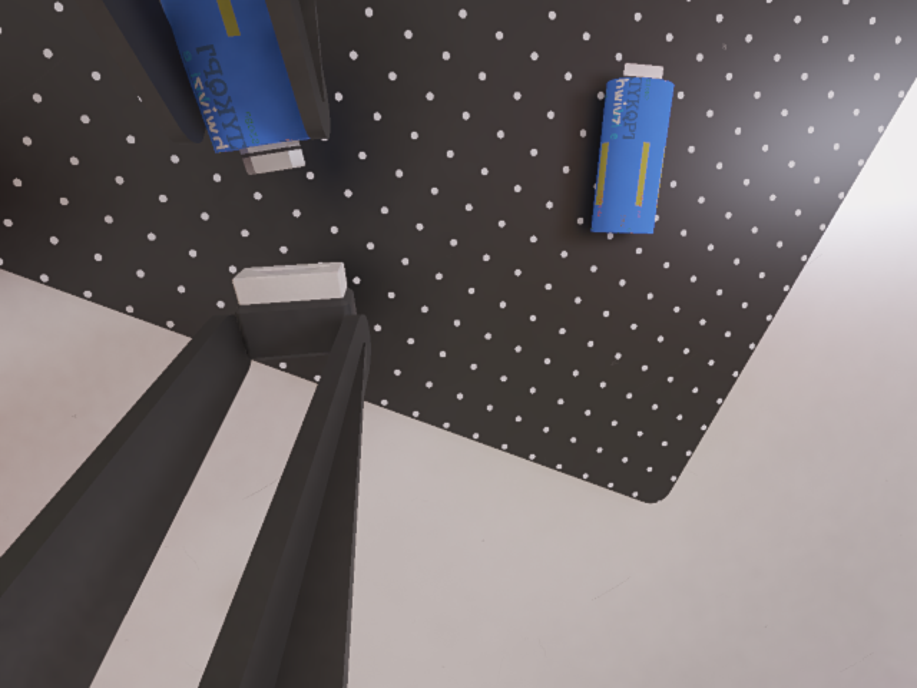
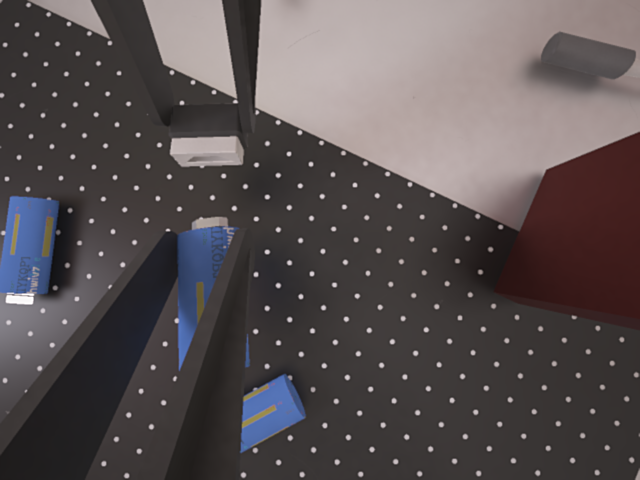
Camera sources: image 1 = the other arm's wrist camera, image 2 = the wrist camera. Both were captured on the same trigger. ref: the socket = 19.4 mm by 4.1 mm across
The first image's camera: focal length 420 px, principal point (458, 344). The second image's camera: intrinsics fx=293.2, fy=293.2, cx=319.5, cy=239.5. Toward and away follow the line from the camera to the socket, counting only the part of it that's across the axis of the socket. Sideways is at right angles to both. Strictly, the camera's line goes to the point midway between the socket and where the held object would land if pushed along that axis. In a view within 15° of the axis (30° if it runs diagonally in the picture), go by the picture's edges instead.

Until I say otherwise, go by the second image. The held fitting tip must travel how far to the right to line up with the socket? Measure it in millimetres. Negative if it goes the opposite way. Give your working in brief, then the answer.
Tip at (208, 219), socket at (207, 159)
Gap along the axis ≈ 24.3 mm
Pushed straight in, it lands at (212, 167)
Its miss has a component of 5.9 px to the right
Scale that way ≈ 2.52 px/mm
Offset = 5.9 / 2.52 = 2.3 mm
So: -2.3

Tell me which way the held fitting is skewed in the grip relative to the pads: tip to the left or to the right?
left

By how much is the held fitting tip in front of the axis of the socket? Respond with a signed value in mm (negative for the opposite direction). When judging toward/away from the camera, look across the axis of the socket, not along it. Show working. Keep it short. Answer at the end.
The second image: tip at (208, 219), socket at (207, 159)
The first image: tip at (275, 170), socket at (290, 269)
Let g be the gap along the axis, d the offset away from the second image's camera, and s the offset to the right in the second image
s ≈ 2.4 mm
In the second image it looks 23.8 mm out along the axis: 0.86 g + 0.5 d - 0.01 s = 23.8
In the first image it looks 1.6 mm across the axis (right is positive): 0.62 d - 0.79 s = 1.6
Solving: g = 24.4 mm, d = 5.6 mm
So: -5.6

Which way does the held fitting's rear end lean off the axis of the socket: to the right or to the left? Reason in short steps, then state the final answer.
Tip at (208, 219)
20 mm back along its center line: (210, 266)
If it were straight, that would be at (204, 266)
The difference has a component of 5.9 px to the right
At about 2.69 px/mm, that's 5.9 / 2.69 = 2.2 mm
Its rear end leans asin(2.2 / 20) = 6° that way, so its tip points to the left
So: right
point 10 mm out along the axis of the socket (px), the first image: (282, 232)
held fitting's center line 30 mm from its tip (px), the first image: (231, 27)
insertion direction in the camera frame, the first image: [0.03, 0.89, 0.45]
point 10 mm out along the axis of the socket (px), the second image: (205, 181)
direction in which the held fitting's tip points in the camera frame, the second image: [-0.14, -0.96, 0.26]
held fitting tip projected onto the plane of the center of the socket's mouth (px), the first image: (295, 263)

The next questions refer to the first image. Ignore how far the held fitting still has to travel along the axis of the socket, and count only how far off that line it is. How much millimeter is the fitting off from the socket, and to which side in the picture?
1.6 mm to the right

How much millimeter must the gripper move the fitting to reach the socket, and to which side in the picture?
1.6 mm to the left

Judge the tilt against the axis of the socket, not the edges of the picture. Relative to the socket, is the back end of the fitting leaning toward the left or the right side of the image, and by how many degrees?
Toward the left side, 6 degrees

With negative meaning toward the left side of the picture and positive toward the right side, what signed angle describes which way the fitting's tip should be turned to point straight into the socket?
-6°
